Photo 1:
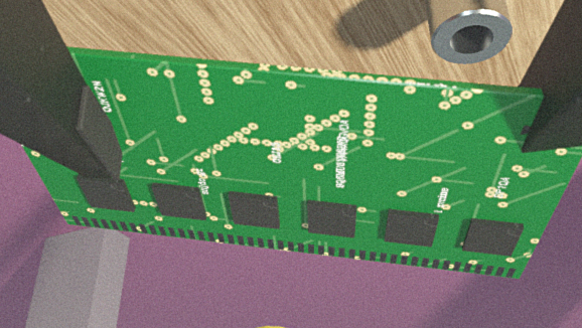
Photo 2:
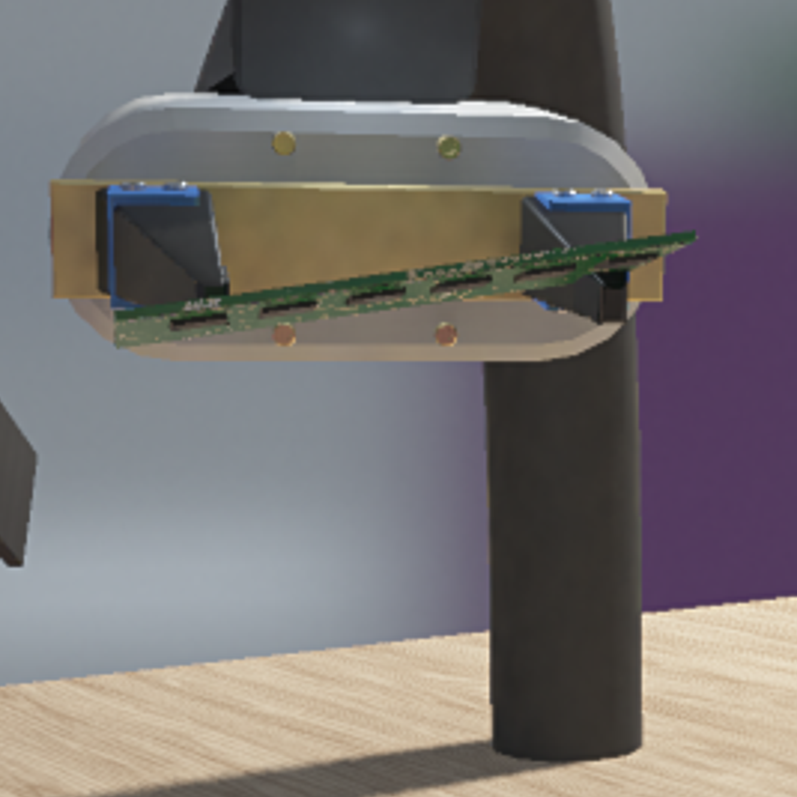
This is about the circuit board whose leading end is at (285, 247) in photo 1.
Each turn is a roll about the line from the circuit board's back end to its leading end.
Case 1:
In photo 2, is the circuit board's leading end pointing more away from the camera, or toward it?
Toward

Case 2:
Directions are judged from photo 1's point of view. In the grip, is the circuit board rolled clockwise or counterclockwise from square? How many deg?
8° clockwise
